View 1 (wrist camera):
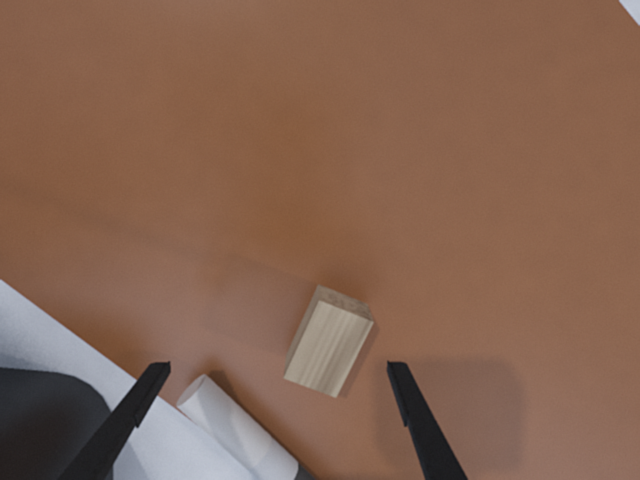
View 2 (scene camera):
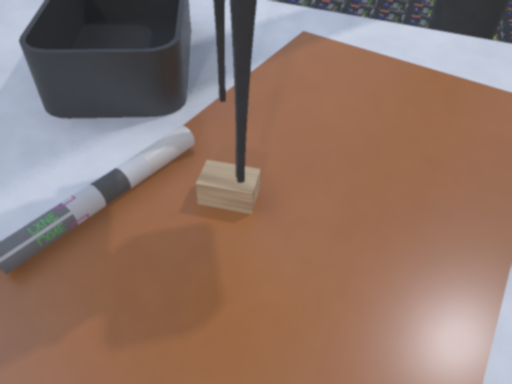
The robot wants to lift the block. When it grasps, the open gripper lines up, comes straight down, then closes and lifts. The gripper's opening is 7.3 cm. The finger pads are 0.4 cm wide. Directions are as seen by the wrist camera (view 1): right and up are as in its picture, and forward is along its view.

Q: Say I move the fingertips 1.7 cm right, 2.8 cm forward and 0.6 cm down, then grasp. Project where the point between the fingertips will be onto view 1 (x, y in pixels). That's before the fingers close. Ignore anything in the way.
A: (327, 360)

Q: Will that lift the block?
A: Yes.

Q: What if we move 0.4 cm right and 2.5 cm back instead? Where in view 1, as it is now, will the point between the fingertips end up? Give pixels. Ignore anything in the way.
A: (287, 392)

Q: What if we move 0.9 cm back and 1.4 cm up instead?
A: (276, 330)

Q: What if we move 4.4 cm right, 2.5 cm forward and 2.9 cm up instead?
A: (396, 275)

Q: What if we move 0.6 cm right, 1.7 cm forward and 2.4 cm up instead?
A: (300, 290)
